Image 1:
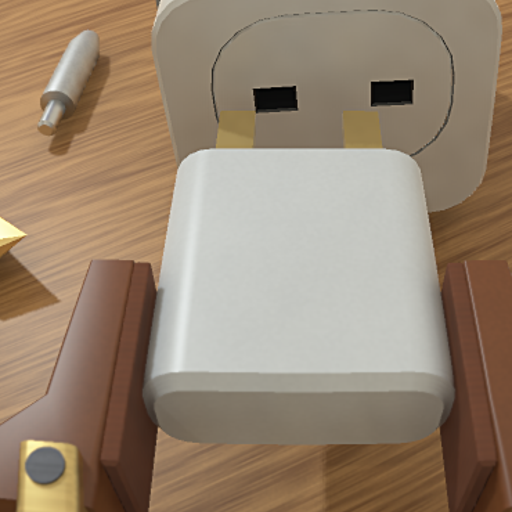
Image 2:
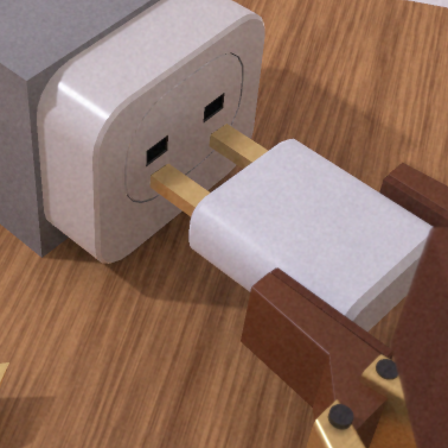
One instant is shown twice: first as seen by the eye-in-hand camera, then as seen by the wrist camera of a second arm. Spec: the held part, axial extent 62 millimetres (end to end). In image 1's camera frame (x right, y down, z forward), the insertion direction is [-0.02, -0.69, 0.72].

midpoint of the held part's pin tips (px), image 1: (299, 117)
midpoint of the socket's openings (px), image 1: (333, 96)
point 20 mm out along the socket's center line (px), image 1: (339, 166)
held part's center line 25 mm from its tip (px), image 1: (298, 215)
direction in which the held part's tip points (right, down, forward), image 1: [-0.01, -0.69, 0.72]
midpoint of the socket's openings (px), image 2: (186, 128)
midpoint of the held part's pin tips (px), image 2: (187, 153)
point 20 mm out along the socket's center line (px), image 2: (246, 168)
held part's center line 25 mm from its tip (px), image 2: (265, 206)
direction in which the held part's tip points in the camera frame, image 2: [-0.69, -0.50, 0.52]
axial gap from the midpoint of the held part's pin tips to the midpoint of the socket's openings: 6.5 mm
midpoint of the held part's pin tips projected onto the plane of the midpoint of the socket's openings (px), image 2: (168, 141)
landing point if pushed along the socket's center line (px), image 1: (298, 96)

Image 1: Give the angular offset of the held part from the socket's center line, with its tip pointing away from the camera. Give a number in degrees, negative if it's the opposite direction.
0

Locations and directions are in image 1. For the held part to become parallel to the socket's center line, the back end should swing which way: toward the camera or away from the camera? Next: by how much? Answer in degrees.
0°

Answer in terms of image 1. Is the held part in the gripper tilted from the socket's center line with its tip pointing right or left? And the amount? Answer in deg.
1° right

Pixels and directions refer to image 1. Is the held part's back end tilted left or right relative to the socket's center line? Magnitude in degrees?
1° left

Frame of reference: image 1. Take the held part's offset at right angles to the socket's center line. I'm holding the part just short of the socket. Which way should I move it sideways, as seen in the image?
Right.

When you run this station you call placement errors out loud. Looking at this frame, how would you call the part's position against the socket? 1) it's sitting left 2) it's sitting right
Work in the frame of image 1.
1

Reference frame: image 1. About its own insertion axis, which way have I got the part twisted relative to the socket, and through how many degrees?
Clockwise, through 4 degrees.
